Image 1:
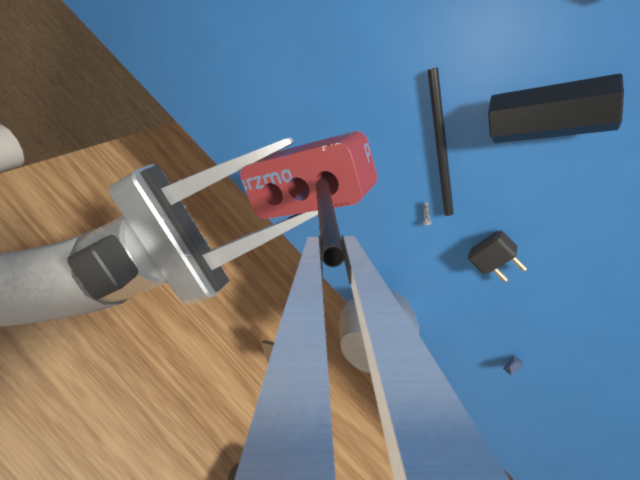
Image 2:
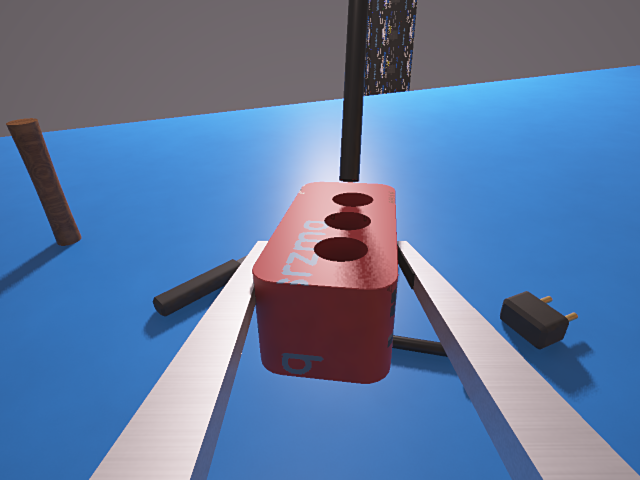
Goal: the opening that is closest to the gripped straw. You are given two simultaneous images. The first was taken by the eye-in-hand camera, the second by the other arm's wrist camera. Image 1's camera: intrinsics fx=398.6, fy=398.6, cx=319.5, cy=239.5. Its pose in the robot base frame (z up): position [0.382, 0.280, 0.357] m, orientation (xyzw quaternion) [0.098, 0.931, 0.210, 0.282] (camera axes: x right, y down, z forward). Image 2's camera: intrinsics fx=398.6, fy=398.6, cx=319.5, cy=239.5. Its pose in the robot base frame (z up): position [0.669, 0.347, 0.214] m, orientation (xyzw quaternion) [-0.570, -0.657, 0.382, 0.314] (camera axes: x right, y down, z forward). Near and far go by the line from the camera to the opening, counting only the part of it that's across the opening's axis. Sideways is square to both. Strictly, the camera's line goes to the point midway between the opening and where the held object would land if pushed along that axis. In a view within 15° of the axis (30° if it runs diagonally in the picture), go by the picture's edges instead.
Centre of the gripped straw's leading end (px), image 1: (322, 184)
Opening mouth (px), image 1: (326, 183)
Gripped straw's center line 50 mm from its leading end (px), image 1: (325, 204)
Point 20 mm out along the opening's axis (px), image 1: (313, 194)
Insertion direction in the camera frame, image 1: [0.41, -0.44, 0.80]
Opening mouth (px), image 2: (352, 199)
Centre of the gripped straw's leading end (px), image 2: (349, 180)
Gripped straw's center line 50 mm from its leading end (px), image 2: (355, 56)
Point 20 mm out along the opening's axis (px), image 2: (353, 150)
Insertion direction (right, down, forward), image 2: [0.01, 0.90, 0.44]
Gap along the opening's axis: 7.6 mm
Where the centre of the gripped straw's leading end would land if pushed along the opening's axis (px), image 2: (348, 198)
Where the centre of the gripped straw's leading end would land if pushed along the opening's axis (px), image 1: (327, 180)
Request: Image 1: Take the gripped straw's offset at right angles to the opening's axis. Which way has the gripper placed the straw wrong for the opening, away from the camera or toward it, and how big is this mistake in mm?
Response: Toward the camera, 1.3 mm.
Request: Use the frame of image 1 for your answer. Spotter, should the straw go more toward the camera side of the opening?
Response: No
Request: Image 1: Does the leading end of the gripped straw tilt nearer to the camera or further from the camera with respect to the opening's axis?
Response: Further
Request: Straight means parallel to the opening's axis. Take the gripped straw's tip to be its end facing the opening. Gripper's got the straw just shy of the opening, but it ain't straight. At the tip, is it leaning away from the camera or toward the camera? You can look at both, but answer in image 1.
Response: Away
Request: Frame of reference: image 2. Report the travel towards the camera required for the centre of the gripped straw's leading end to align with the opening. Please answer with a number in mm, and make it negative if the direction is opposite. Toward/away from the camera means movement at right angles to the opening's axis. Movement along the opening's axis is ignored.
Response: 0.8
